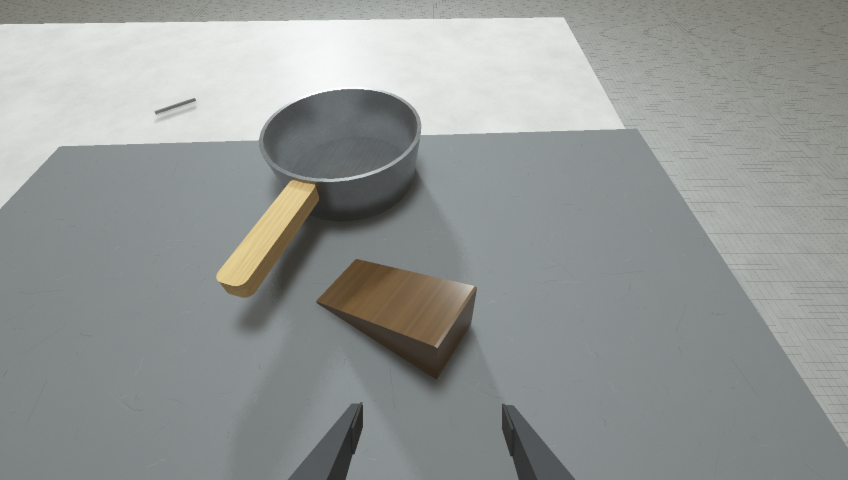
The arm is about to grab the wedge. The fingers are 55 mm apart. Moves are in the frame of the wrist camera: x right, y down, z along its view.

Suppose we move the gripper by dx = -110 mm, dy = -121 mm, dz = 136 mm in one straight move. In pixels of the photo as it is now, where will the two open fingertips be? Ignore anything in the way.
(246, 171) and (319, 171)

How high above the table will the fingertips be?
63 mm

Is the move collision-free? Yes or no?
Yes

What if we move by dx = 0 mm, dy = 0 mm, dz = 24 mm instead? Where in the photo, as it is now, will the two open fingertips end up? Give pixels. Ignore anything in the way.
(371, 390) and (491, 391)

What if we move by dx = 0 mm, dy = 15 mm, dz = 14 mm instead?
(368, 434) and (495, 436)

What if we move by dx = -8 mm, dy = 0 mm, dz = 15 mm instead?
(351, 398) and (477, 399)

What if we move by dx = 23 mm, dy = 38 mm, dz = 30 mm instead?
(421, 464) and (537, 465)

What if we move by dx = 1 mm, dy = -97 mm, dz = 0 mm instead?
(366, 171) and (505, 170)

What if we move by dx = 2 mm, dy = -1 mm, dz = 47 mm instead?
(382, 370) and (488, 371)

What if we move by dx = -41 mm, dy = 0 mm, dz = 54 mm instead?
(302, 368) and (404, 369)

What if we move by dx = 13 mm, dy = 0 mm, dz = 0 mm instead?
(396, 414) and (536, 415)
